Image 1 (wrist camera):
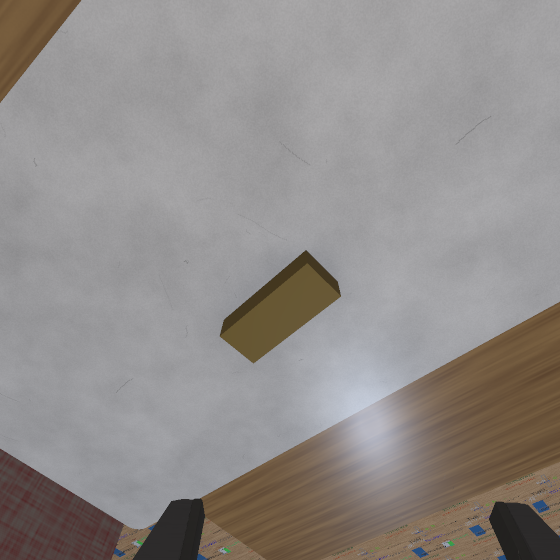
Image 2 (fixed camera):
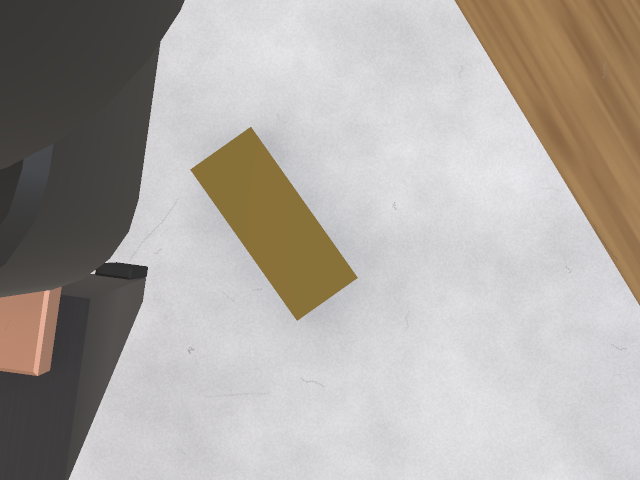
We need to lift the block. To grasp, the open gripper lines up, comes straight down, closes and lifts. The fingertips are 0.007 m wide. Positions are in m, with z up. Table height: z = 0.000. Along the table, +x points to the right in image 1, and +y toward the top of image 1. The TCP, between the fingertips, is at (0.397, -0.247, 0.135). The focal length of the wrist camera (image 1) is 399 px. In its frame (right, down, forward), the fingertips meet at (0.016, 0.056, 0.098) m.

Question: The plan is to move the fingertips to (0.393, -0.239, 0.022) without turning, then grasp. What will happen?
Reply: The fingers miss it, and close on air.

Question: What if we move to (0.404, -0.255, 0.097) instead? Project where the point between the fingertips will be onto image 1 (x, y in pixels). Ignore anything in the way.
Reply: (353, 415)

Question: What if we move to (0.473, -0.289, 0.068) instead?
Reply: (494, 422)
